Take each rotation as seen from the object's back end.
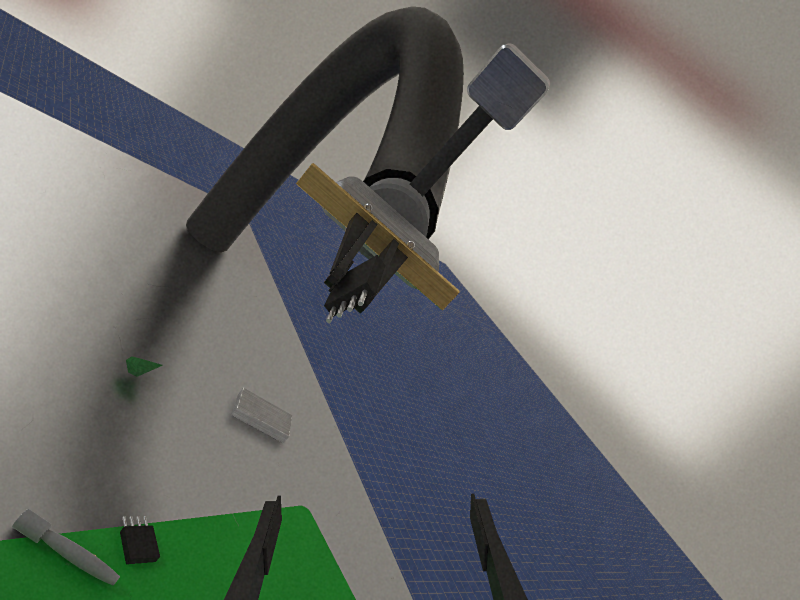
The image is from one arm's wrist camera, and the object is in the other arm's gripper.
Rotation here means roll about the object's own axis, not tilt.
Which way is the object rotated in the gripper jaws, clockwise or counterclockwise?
counterclockwise
